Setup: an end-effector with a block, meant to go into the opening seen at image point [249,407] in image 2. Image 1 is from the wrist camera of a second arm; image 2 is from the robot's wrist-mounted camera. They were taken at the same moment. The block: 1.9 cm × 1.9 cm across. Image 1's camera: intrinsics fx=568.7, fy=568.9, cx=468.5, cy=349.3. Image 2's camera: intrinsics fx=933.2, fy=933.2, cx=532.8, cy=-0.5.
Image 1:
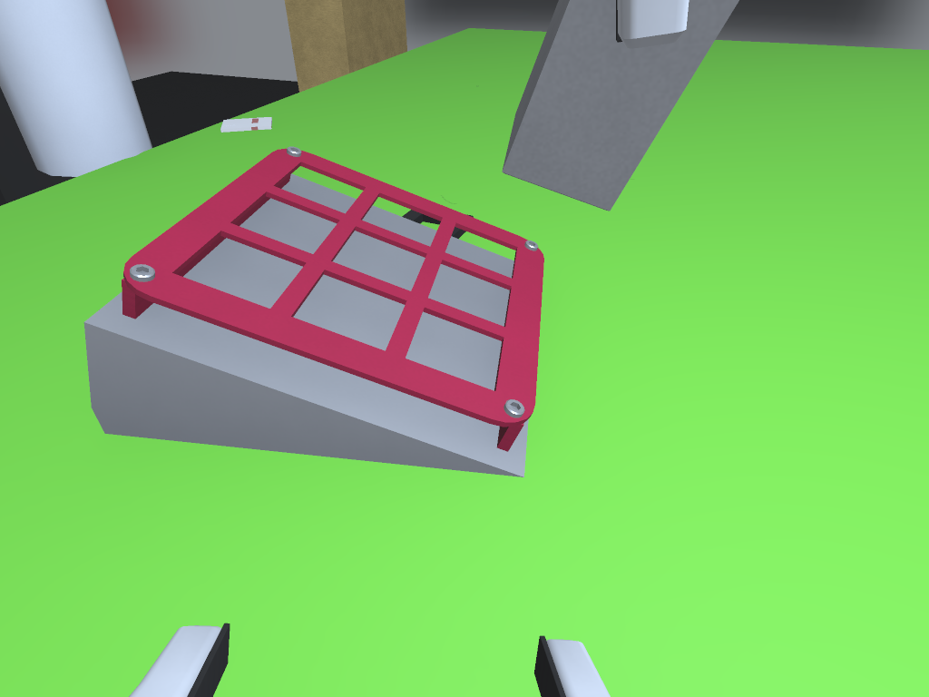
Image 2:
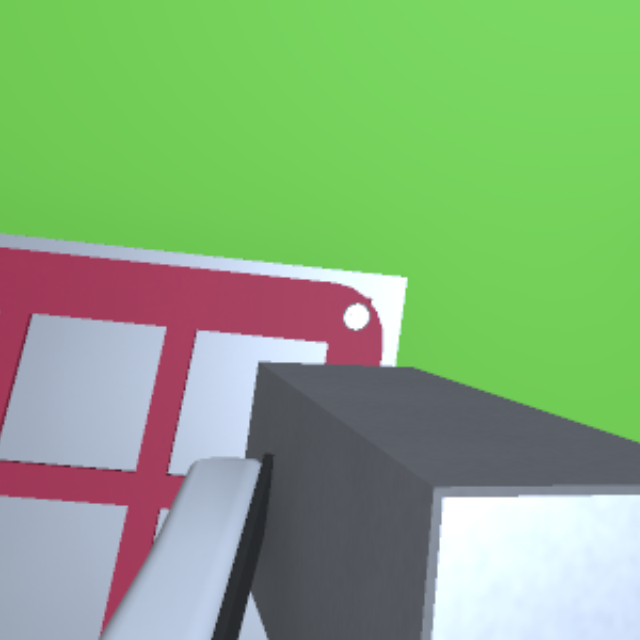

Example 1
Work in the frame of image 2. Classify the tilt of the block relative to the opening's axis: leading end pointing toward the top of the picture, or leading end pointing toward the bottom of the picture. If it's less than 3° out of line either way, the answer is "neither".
neither

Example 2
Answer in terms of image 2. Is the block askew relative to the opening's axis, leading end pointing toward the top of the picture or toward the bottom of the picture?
up

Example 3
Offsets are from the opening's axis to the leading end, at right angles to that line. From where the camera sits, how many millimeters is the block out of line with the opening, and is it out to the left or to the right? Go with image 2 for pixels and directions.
17.0 mm, to the right

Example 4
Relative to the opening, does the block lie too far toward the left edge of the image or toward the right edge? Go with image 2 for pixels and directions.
It lies too far toward the right edge.
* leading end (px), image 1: (559, 161)
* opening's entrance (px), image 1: (458, 346)
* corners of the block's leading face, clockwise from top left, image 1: (515, 115), (610, 150), (608, 212), (501, 173)
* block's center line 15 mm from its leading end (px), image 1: (598, 80)
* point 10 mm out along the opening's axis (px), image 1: (471, 317)
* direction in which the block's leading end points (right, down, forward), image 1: [-0.28, 0.57, 0.77]
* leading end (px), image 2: (327, 449)
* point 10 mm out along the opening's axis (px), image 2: (240, 412)
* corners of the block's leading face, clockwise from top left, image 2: (257, 361), (412, 366), (396, 536), (232, 541)
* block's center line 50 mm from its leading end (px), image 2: (454, 565)
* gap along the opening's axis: 57.9 mm
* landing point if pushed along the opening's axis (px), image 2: (348, 406)
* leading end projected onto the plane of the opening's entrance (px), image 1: (453, 391)

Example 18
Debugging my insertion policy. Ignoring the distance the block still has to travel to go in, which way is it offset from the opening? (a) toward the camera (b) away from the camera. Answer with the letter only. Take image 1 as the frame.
a

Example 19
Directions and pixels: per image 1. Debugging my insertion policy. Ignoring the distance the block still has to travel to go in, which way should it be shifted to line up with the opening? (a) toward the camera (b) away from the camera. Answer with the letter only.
b
